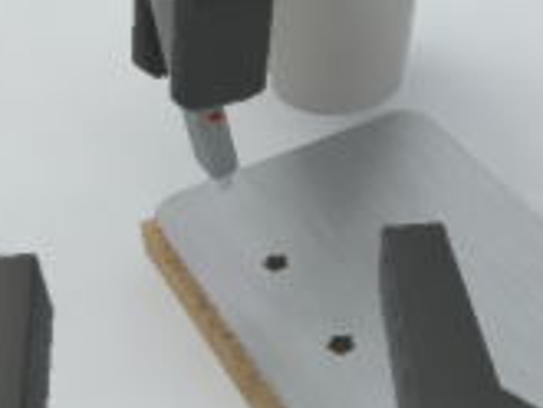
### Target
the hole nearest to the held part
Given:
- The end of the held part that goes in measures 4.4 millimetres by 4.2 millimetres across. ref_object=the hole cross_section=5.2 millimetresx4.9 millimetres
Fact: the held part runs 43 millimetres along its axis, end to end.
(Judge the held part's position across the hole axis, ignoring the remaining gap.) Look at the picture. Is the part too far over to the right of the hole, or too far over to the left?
left
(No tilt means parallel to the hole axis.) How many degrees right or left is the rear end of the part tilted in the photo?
6° left.
